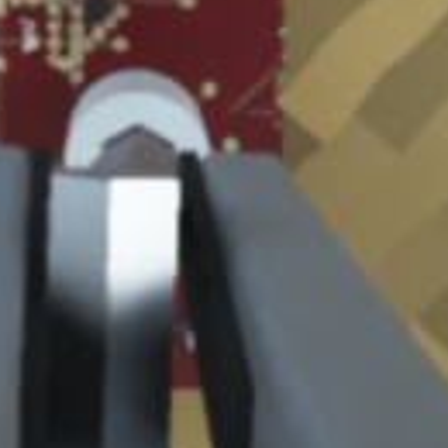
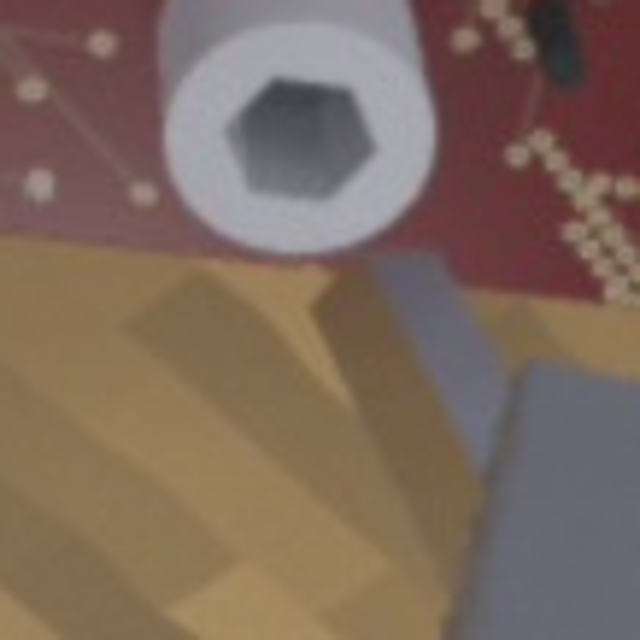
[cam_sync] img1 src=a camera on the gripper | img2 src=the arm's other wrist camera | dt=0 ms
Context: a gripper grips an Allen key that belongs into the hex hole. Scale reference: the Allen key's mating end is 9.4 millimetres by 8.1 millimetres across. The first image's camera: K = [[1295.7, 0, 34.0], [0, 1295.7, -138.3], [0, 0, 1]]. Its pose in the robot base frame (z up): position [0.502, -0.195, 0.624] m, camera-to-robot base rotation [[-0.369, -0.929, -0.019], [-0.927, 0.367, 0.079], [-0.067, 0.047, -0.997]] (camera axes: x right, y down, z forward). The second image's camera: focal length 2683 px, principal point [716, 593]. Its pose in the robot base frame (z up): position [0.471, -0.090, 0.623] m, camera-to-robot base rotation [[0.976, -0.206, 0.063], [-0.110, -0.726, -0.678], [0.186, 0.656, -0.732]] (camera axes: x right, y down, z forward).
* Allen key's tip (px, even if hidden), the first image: [141, 176]
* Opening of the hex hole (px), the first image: [137, 164]
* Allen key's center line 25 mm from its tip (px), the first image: [129, 205]
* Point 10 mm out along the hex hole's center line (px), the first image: [139, 190]
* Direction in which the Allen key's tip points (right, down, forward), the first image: [0.12, 0.14, 0.98]
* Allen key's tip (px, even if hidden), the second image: [382, 303]
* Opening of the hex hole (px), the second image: [301, 141]
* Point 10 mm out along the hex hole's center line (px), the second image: [313, 229]
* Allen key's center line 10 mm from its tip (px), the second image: [433, 400]
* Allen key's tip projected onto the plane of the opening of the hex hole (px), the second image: [356, 149]
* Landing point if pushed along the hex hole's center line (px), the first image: [138, 133]
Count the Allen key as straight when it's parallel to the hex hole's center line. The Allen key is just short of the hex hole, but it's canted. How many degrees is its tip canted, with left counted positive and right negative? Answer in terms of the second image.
+11.2°
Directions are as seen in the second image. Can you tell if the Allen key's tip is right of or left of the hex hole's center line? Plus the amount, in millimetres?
3.4 mm right
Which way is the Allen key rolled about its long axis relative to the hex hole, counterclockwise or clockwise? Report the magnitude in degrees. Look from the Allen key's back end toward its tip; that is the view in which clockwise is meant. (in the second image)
1.1° clockwise
